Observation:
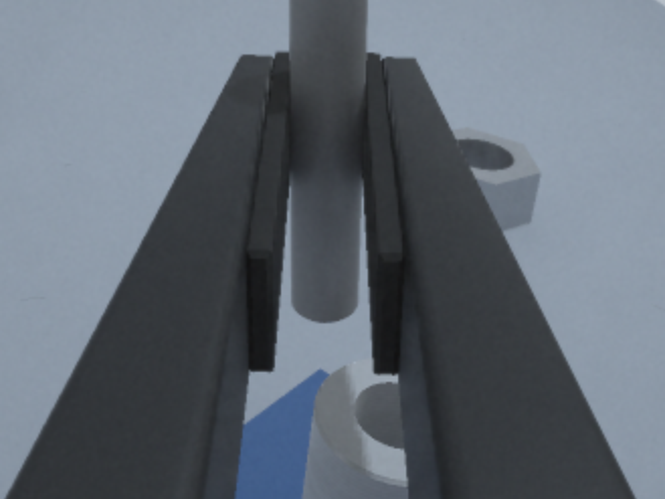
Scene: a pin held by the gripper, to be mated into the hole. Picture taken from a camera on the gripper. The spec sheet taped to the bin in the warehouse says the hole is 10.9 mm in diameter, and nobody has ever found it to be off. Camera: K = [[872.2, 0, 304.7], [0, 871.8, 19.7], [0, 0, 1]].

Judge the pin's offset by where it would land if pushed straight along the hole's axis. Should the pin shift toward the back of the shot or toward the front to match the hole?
Toward the front
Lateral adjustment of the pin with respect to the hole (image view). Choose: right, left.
Right
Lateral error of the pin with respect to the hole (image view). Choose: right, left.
Left
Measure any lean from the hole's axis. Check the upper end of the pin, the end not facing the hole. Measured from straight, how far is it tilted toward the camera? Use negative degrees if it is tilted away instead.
4.6°
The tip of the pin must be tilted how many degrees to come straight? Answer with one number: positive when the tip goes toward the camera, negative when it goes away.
+4.6°
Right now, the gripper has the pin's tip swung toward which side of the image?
Right
